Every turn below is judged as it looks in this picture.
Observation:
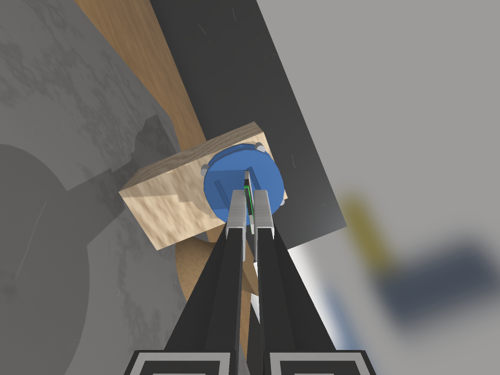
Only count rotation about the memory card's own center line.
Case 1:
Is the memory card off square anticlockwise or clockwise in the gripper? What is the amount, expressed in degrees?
8° anticlockwise
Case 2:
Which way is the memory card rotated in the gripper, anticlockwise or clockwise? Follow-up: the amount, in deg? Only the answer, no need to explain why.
8° anticlockwise
